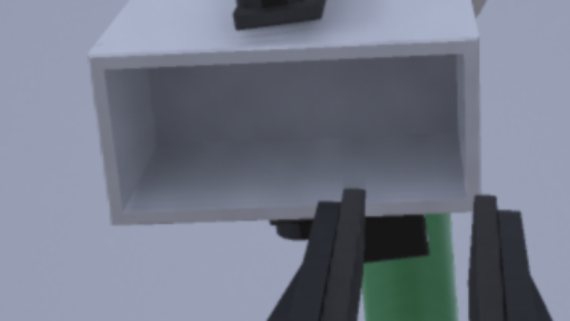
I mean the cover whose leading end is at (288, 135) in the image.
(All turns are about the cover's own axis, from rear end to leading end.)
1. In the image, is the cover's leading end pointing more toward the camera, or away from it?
Toward
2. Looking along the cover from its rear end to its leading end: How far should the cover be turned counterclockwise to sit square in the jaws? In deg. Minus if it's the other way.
-5
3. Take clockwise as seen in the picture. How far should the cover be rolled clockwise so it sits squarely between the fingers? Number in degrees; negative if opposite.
-5
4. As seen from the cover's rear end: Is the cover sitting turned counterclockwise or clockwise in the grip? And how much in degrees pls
Counterclockwise, 5°
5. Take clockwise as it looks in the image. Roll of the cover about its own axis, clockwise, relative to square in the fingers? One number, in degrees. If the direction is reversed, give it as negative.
5
